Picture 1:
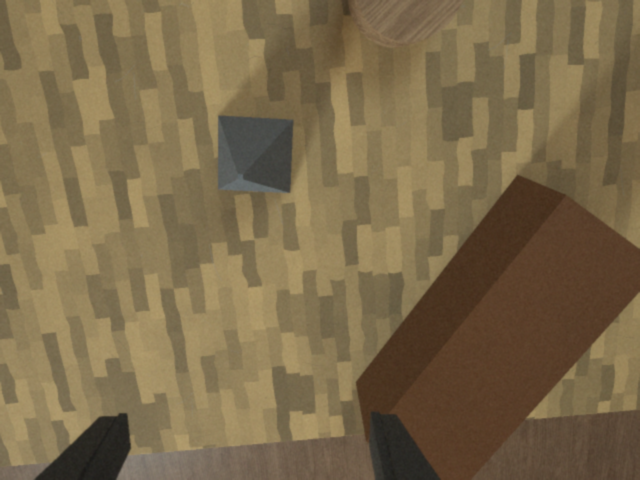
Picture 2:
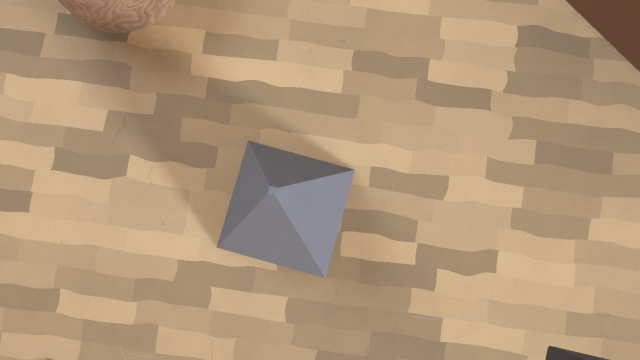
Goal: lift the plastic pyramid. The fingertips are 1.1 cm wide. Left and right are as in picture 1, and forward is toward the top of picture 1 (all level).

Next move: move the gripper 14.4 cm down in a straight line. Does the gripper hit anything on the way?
No
